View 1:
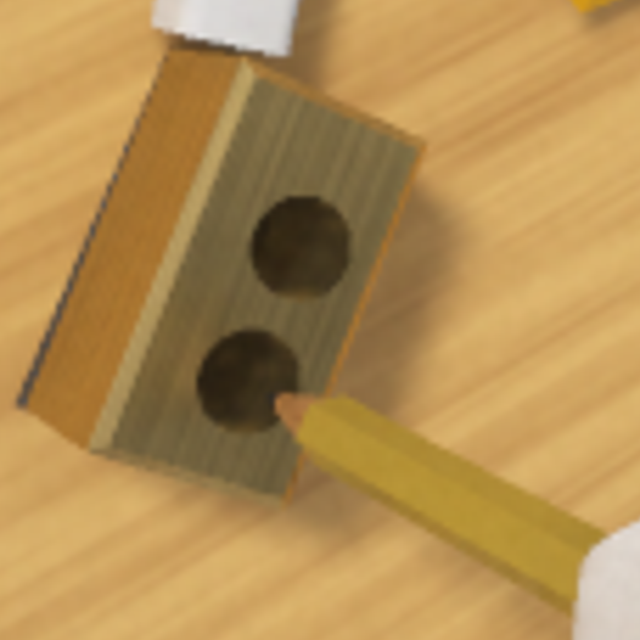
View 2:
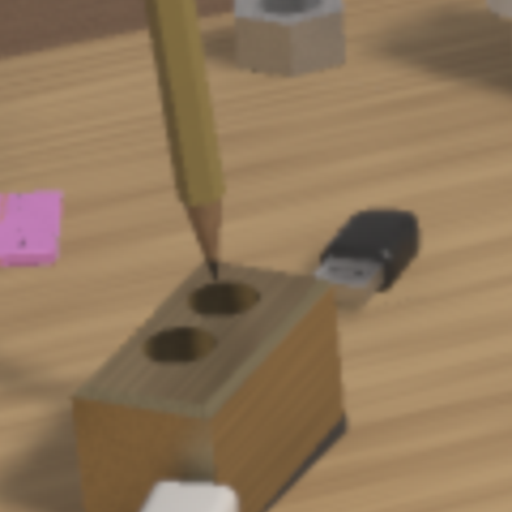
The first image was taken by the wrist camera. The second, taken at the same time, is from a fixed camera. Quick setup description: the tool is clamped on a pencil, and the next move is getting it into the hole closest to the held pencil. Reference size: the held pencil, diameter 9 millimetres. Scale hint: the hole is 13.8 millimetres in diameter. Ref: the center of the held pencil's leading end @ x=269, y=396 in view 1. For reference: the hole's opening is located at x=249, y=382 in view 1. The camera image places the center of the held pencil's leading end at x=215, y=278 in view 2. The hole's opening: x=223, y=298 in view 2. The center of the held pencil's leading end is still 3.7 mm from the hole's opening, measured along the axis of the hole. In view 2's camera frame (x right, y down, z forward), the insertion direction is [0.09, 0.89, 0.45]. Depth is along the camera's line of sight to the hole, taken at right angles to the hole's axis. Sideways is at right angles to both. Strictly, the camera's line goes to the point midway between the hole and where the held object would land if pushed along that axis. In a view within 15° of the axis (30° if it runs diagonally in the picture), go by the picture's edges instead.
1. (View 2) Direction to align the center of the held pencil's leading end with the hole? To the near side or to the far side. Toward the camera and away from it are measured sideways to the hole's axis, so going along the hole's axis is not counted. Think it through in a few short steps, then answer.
View 2: leading end at x=215, y=278, hole at x=223, y=298
View 1: leading end at x=269, y=396, hole at x=249, y=382
Let g be the gap along the axis, d the offset away from view 2's camera, and s the offset to the right in view 2
s ≈ -1.0 mm
In view 2 it looks 3.9 mm out along the axis: 0.88 g + 0.47 d = 3.9
In view 1 it looks 0.5 mm across the axis (down is positive): 0.82 d + 0.58 s = 0.5
Solving: g = 3.7 mm, d = 1.3 mm
Answer: Near side

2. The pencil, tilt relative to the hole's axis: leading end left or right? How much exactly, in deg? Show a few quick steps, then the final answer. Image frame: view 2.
Leading end at x=215, y=278
30 mm back along its center line: x=190, y=127
If it were straight, that would be at x=200, y=131
The difference has a component of 10.0 px left
At about 5.51 px/mm, that's 10.0 / 5.51 = 1.8 mm
Its rear end leans asin(1.8 / 30) = 3° that way, so its leading end points right
Answer: Right, 3 deg

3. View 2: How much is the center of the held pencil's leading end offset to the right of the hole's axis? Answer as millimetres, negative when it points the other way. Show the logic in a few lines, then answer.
Leading end at x=215, y=278, hole at x=223, y=298
Gap along the axis ≈ 3.7 mm
Pushed straight in, it lands at x=217, y=296
Its miss has a component of 5.5 px left
Scale that way ≈ 5.4 px/mm
Offset = 5.5 / 5.4 = 1.0 mm
Answer: -1.0

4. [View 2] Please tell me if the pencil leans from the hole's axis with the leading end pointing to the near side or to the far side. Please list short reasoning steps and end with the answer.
Leading end at x=215, y=278
30 mm back along its center line: x=190, y=127
If it were straight, that would be at x=200, y=131
The difference has a component of 5.5 px to the far side
At about 2.38 px/mm, that's 5.5 / 2.38 = 2.3 mm
Its rear end leans asin(2.3 / 30) = 4° that way, so its leading end points to the near side
Answer: Near side

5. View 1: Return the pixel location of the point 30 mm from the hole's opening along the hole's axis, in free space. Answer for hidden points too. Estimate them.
x=346, y=428

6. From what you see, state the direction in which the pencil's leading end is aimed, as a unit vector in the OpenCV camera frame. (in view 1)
[-0.63, -0.22, 0.75]

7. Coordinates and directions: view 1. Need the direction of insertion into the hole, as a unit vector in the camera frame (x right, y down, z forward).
[-0.58, -0.16, 0.80]

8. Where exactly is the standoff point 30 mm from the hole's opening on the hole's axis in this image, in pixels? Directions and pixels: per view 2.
x=208, y=152

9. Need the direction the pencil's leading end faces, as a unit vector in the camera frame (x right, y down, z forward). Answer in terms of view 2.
[0.15, 0.91, 0.38]

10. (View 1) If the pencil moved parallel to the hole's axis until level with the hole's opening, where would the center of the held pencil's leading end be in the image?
x=258, y=390
